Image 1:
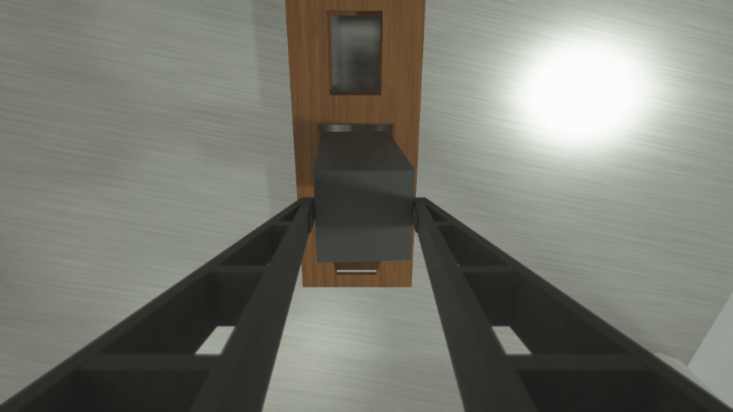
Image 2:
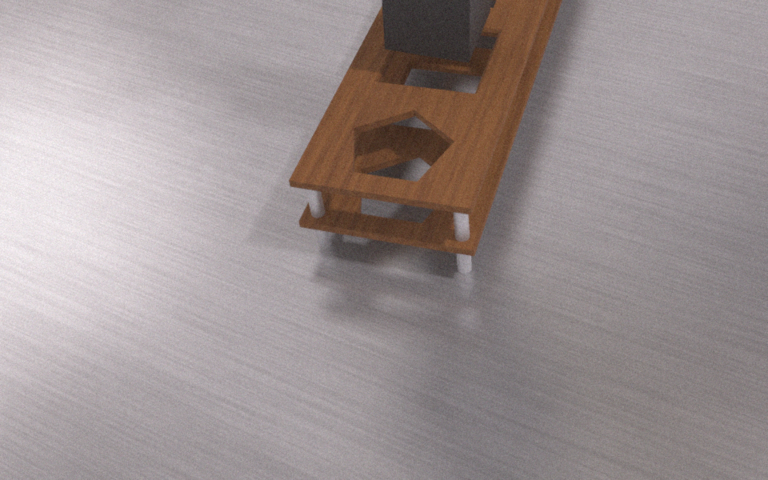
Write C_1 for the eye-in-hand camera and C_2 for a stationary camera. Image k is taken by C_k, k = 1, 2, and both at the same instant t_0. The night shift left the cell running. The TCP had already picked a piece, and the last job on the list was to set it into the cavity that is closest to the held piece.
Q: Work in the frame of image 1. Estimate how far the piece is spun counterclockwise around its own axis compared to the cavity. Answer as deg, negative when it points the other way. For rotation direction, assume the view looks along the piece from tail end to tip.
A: 0

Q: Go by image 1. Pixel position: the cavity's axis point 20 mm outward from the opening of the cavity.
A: [355, 170]

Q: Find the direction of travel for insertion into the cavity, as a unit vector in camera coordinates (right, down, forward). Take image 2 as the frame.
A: [0.10, 0.68, 0.73]

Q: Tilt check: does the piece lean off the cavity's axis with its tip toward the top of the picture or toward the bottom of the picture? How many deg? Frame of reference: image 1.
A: 0°

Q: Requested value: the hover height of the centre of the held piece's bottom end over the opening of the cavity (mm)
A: 10.3 mm

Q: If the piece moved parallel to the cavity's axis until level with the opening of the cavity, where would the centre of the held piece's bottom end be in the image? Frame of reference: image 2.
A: [440, 53]

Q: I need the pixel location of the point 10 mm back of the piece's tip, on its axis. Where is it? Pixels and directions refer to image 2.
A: [438, 8]

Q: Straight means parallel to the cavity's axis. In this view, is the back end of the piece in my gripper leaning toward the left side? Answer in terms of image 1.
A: No

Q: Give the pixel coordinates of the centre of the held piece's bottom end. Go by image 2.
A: [438, 30]

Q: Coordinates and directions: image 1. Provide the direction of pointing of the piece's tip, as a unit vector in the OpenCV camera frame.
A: [-0.06, -0.35, 0.94]

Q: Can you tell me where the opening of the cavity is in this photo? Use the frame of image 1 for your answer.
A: [355, 160]

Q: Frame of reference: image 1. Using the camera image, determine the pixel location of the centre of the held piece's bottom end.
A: [355, 163]

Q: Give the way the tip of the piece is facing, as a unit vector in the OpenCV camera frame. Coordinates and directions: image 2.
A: [0.05, 0.67, 0.74]

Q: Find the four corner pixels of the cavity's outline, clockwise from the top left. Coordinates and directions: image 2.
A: [406, 21], [498, 31], [474, 91], [377, 80]

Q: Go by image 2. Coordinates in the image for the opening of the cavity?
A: [439, 55]

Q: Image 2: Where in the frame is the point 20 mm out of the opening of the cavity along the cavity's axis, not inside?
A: [435, 10]

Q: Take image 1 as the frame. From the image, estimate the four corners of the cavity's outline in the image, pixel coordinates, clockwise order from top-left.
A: [318, 125], [392, 125], [390, 194], [321, 194]

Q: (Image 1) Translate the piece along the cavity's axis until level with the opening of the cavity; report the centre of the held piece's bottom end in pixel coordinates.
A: [355, 158]
